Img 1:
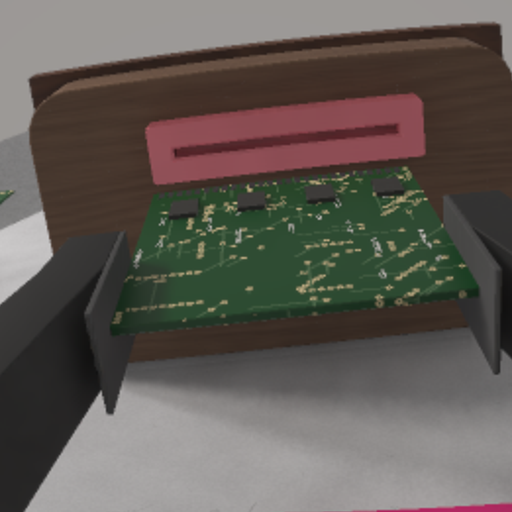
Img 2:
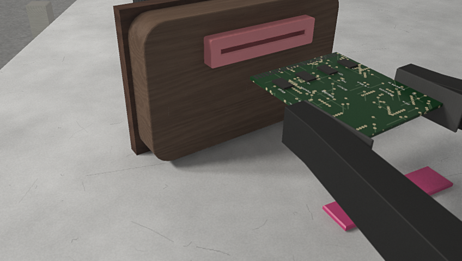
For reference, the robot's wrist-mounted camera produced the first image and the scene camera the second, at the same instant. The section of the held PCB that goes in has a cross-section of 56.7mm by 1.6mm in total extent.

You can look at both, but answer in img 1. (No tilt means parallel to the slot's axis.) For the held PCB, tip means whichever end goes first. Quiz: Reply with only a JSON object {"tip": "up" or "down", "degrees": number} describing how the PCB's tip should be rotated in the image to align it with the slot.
{"tip": "down", "degrees": 2}
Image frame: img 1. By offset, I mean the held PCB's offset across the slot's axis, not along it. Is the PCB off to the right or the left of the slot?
It's off to the left.
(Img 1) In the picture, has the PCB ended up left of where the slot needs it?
Yes
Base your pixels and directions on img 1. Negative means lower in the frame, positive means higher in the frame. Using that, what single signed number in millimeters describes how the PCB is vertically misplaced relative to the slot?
-2.9 mm
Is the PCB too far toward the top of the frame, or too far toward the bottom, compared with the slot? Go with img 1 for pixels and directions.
Too far toward the bottom
